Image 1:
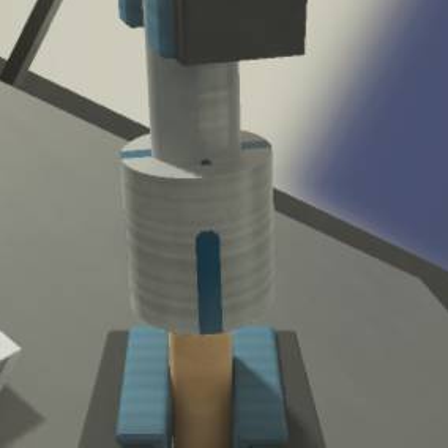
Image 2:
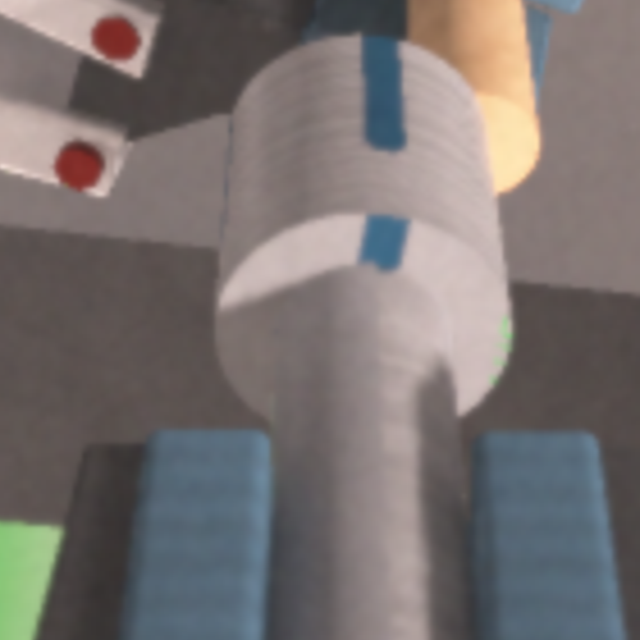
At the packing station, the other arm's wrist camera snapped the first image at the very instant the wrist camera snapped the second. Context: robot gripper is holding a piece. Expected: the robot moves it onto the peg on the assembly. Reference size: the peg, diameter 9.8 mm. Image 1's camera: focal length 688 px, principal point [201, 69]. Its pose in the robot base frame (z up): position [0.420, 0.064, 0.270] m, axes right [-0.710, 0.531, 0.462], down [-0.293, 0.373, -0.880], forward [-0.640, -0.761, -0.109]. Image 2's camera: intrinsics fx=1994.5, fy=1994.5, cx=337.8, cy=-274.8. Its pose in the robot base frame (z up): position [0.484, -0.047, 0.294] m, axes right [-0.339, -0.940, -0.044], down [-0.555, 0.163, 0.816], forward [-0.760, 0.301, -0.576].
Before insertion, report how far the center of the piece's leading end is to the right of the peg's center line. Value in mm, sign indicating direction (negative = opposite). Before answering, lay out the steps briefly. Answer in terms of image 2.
Leading end at [357, 142], peg at [476, 146]
Gap along the axis ≈ 2.4 mm
Pushed straight on, it lands at [358, 123]
Its miss has a component of 117.3 px to the left
Scale that way ≈ 12.81 px/mm
Offset = 117.3 / 12.81 = 9.2 mm
Answer: -9.2
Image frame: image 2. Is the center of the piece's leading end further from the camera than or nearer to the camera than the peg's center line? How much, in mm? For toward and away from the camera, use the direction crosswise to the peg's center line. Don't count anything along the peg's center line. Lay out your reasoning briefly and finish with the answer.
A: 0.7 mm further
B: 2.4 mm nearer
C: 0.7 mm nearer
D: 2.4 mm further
Image 2: leading end at [357, 142], peg at [476, 146]
Image 1: leading end at [202, 293], peg at [198, 273]
Let g be the gap along the axis, d the offset away from image 2's camera, and s the offset to the right in image 2
s ≈ -9.2 mm
In image 2 it looks -0.8 mm out along the axis: 0.61 g + 0.8 d + 0.04 s = -0.8
In image 1 it looks -2.7 mm out along the axis: 0.86 g + 0.15 d + 0.48 s = -2.7
Solving: g = 2.4 mm, d = -2.4 mm
Answer: B
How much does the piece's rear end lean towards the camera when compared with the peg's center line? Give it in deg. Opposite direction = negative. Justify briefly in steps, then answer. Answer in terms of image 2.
If it were straight, the piece would be seen about 37° from end-on
It's seen about 37° from end-on
Its rear end leans 37 - 37 = 0°
Answer: 0
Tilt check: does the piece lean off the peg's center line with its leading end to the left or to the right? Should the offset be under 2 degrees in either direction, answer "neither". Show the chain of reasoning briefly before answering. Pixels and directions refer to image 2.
Leading end at [357, 142]
30 mm back along its center line: [365, 431]
If it were straight, that would be at [355, 434]
The difference has a component of 10.6 px to the right
At about 15.82 px/mm, that's 10.6 / 15.82 = 0.7 mm
Its rear end leans asin(0.7 / 30) = 1° that way, so its leading end points to the left
Answer: neither
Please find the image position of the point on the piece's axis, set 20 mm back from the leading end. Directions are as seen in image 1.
[196, 157]
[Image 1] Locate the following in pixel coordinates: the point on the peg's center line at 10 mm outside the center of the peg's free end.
[197, 213]
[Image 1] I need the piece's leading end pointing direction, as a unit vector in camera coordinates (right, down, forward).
[0.04, 0.97, 0.22]
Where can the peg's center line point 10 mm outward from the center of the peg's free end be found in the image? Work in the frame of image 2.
[482, 229]
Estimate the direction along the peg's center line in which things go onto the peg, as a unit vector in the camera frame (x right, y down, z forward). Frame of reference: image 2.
[0.01, -0.43, 0.90]
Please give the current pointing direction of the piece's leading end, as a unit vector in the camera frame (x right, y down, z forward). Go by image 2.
[-0.01, -0.42, 0.91]
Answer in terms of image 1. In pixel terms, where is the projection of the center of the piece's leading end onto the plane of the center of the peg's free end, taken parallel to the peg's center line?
[202, 309]
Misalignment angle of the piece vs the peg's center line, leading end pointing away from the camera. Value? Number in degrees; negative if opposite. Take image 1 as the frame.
-1
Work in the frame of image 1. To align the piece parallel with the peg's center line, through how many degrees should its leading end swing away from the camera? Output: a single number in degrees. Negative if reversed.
1
